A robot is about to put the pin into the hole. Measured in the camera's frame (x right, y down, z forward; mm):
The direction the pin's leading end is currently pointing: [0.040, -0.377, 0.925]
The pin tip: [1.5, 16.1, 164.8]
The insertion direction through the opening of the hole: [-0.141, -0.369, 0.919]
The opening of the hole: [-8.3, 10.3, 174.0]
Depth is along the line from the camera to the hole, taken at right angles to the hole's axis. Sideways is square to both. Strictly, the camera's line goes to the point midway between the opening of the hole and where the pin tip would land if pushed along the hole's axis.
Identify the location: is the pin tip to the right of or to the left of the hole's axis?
right
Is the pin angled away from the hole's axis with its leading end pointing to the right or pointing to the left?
right
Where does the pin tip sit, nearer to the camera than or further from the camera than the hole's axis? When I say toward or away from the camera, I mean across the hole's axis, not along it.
further
